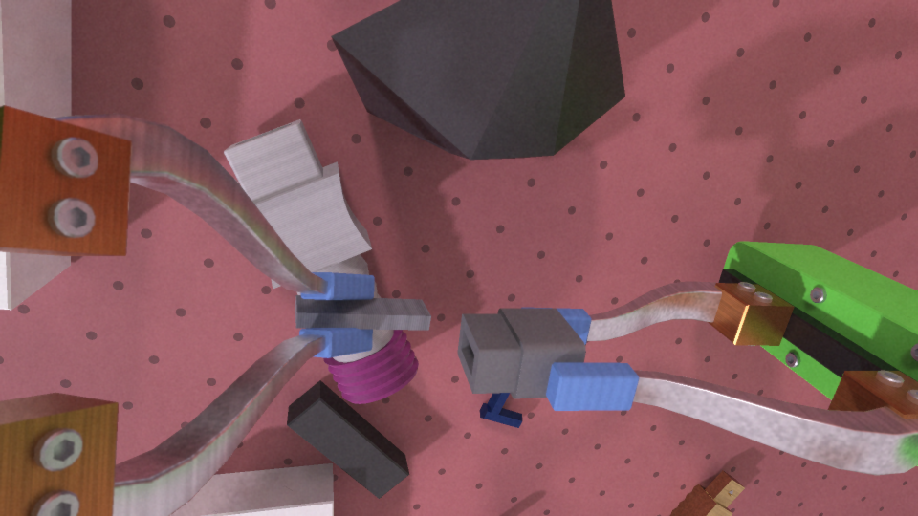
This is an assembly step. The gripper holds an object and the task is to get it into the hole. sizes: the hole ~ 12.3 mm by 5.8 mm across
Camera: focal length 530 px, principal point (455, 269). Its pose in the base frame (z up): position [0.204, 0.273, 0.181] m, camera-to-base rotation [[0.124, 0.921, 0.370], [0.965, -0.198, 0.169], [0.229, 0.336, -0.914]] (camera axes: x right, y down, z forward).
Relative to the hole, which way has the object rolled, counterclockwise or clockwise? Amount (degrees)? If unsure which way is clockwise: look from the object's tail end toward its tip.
counterclockwise, 1°
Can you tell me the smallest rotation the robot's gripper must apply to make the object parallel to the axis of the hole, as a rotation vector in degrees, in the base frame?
[5, -1, 4]
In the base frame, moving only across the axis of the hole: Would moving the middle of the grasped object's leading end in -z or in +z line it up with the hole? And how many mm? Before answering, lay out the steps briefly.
Move down in the image ≈ 10.0 mm, along [0.87, -0.21, 0.44]
Move away from the camera ≈ -18.1 mm, along [0.44, -0.07, -0.90]
z: 10.0 × 0.44 + -18.1 × -0.9 = 20.7 mm
Answer: +z, 20.7 mm
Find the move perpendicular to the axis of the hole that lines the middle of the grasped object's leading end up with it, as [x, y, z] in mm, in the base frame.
[0.8, -0.7, 20.6]
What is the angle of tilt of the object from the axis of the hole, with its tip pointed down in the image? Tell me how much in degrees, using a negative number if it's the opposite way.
+1
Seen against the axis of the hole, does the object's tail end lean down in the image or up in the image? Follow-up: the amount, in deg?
up, 1°
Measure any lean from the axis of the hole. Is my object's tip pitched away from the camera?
Yes.
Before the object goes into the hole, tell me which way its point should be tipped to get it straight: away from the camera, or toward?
Toward
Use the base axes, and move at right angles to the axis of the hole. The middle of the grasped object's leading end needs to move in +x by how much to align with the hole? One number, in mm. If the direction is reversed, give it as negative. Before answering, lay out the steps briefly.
Move down in the image ≈ 10.0 mm, along [0.87, -0.21, 0.44]
Move away from the camera ≈ -18.1 mm, along [0.44, -0.07, -0.90]
x: 10.0 × 0.87 + -18.1 × 0.44 = 0.7 mm
Answer: +0.7
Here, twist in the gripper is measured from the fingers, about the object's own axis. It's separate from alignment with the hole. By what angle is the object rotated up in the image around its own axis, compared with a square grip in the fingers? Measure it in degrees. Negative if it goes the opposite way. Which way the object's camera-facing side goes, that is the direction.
-23
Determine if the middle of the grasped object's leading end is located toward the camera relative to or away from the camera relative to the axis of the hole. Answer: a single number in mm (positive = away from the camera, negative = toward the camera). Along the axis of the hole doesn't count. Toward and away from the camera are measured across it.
+18.1
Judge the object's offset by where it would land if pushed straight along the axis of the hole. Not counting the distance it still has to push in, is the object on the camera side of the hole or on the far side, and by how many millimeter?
On the far side, 18.1 mm.
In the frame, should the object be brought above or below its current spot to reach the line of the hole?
Below
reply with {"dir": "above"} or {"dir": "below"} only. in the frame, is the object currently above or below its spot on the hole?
{"dir": "above"}
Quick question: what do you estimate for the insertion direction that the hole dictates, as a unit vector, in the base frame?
[0.22, 0.98, 0.03]
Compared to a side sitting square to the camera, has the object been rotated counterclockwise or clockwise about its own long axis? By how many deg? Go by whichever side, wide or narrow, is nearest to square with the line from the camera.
clockwise, 26°
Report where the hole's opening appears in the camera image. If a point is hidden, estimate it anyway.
(467, 352)
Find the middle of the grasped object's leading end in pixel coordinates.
(425, 314)
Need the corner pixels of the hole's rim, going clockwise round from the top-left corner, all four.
(463, 329), (474, 355), (471, 375), (461, 349)
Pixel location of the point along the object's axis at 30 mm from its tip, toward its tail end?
(315, 311)
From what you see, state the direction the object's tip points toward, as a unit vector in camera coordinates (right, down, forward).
[0.94, 0.05, 0.33]
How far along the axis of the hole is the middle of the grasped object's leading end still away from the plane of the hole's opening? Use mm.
7.6 mm
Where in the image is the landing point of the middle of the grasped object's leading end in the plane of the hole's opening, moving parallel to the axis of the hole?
(451, 314)
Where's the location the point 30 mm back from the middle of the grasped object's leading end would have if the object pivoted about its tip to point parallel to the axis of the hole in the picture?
(315, 314)
